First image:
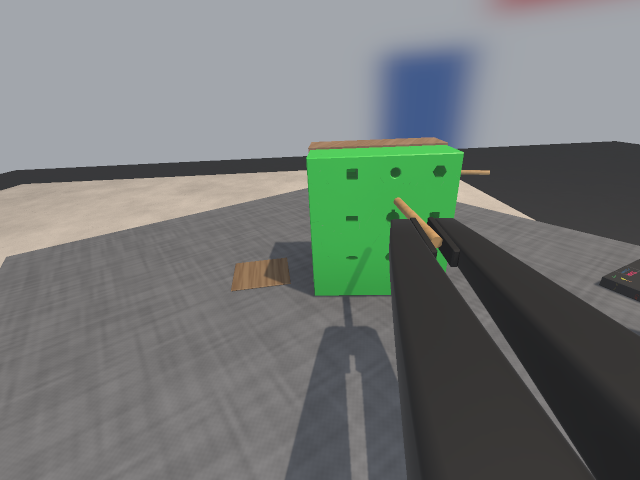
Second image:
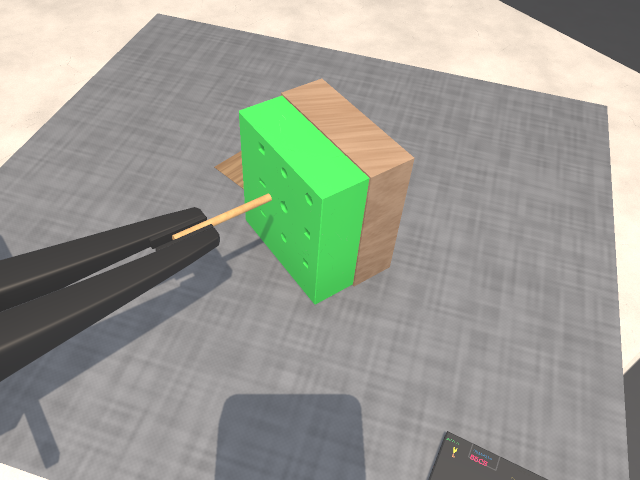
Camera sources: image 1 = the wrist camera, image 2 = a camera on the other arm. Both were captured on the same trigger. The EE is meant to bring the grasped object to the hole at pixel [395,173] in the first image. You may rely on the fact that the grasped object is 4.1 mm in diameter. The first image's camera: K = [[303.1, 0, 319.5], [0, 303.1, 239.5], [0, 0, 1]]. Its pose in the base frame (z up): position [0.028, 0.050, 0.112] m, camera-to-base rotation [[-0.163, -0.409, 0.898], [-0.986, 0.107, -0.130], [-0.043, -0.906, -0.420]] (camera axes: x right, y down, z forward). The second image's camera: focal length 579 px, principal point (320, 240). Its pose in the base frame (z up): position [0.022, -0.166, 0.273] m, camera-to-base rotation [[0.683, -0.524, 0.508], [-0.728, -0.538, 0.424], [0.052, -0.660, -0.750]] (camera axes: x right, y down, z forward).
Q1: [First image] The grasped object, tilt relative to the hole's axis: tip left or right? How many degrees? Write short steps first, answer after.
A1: Tip at (397, 201)
50 mm back along its center line: (432, 238)
If it were straight, that would be at (424, 245)
The difference has a component of 7.6 px right
At about 2.9 px/mm, that's 7.6 / 2.9 = 2.6 mm
Its rear end leans asin(2.6 / 50) = 3° that way, so its tip points left
=> left, 3°
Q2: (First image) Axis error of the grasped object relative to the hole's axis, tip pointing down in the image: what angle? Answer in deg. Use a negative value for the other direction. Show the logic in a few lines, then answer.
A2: Tip at (397, 201)
50 mm back along its center line: (432, 238)
If it were straight, that would be at (424, 245)
The difference has a component of 7.2 px up in the image
At about 2.62 px/mm, that's 7.2 / 2.62 = 2.7 mm
Its rear end leans asin(2.7 / 50) = 3° that way, so its tip points down in the image
=> +3
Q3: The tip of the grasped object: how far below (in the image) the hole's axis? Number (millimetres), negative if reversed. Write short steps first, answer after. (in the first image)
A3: Tip at (397, 201), hole at (395, 173)
Gap along the axis ≈ 8.9 mm
Pushed straight in, it lands at (394, 196)
Its miss has a component of 23.4 px down in the image
Scale that way ≈ 1.91 px/mm
Offset = 23.4 / 1.91 = 12.3 mm
=> +12.3
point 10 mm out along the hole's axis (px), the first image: (399, 177)
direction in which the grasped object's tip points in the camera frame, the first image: [-0.01, -0.37, 0.93]
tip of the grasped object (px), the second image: (269, 197)
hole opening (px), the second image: (284, 172)
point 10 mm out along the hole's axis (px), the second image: (267, 180)
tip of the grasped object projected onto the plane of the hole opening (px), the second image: (284, 190)
